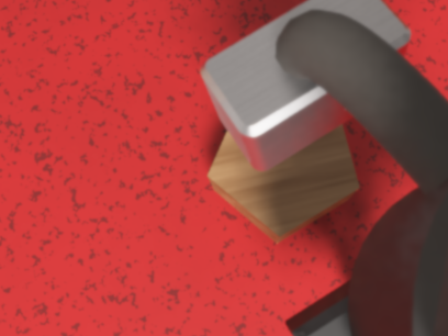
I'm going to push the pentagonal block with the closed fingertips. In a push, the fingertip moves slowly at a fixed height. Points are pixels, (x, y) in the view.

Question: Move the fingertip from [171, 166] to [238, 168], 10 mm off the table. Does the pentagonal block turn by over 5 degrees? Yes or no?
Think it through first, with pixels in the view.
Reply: In the view, it goes mostly right.
The center of mass is at [283, 166]. Projected to the push's height, it's at [282, 170].
The push's line passes through the center of mass.
Pushing right, through the center of mass, slides it with almost no turn.
Answer: No
